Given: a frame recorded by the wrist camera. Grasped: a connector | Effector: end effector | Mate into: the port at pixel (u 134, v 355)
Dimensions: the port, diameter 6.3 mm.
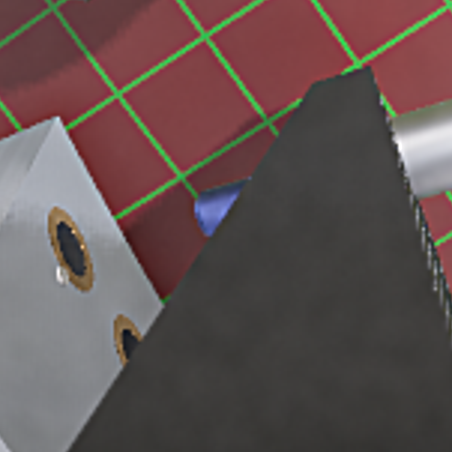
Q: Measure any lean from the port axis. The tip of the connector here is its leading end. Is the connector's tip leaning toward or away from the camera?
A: It's leaning away from the camera.
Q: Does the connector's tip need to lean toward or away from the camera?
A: It needs to lean toward the camera.
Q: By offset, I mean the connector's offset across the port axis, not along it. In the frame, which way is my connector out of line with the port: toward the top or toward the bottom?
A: top
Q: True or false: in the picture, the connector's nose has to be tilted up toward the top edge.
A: False
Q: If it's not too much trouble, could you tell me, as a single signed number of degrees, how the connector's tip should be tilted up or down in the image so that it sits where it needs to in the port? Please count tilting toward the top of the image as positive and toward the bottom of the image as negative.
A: -6°
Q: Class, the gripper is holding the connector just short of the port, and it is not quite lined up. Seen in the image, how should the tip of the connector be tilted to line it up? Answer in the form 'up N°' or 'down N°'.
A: down 6°
